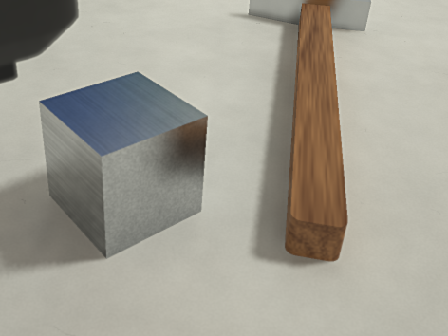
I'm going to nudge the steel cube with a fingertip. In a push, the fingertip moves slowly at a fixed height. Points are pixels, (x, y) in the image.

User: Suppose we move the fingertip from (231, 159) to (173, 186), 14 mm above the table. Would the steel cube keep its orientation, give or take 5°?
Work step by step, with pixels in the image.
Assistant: In the image, it goes mostly left.
The center of mass is at (123, 158). Projected to the push's height, it's at (123, 176).
The push's line passes below the center of mass.
Pushing left, below the center of mass, turns it clockwise.
Answer: No.
